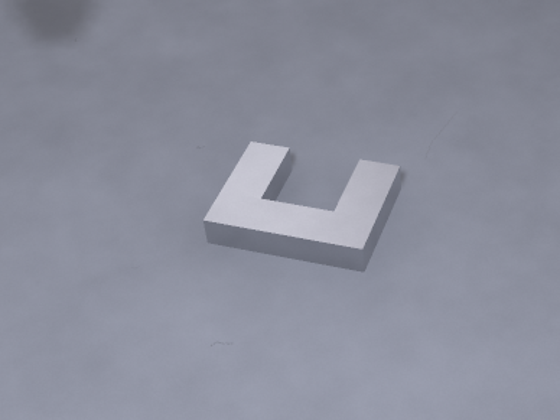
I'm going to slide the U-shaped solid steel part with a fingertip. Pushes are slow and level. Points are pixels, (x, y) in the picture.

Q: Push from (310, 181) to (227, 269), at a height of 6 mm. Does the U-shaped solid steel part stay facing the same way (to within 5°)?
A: No
